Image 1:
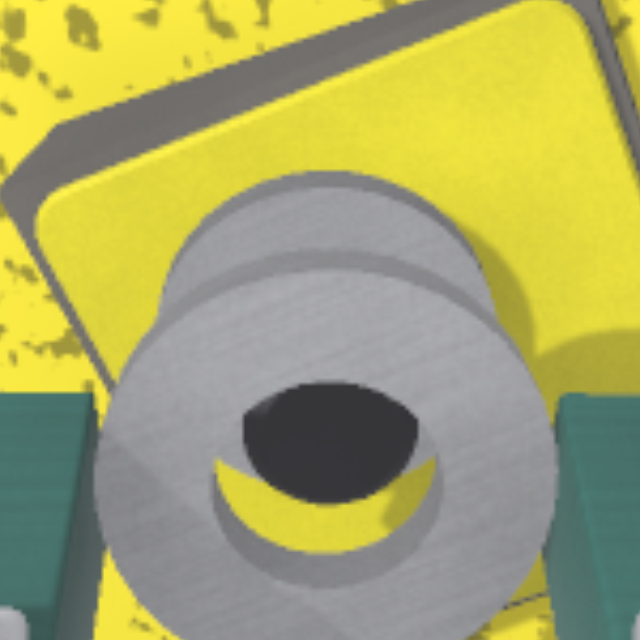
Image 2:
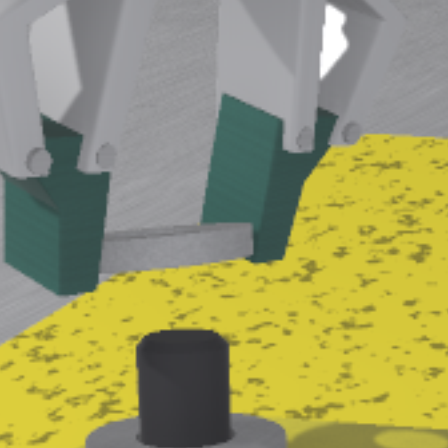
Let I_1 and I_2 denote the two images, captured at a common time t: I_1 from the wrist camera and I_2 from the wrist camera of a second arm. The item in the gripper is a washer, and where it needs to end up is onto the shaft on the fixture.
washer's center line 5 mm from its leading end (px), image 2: (148, 238)
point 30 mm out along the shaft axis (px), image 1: (338, 624)
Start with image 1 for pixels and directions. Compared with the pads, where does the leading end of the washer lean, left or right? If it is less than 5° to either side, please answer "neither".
neither
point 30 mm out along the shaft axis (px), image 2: (175, 188)
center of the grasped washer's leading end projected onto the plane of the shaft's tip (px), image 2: (154, 332)
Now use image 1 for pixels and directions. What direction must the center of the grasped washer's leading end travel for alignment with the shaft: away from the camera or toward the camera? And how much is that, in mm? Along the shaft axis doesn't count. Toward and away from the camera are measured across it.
away, 8 mm
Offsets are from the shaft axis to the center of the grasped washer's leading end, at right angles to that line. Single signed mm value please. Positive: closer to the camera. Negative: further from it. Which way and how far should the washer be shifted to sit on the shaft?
-8
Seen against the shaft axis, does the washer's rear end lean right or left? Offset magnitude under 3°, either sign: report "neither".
neither
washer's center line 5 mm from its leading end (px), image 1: (327, 481)
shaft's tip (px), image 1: (330, 441)
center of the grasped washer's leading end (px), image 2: (151, 262)
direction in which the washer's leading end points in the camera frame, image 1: [-0.04, -0.30, 0.95]
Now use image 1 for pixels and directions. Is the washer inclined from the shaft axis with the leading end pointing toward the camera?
no
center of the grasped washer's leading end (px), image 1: (325, 456)
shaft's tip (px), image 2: (181, 335)
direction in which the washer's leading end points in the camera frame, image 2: [0.08, 0.96, 0.28]
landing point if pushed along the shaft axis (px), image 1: (323, 381)
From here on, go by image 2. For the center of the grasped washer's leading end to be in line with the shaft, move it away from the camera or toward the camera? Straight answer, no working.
toward
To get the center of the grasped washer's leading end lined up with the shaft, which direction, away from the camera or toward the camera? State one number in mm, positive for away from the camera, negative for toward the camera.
-5
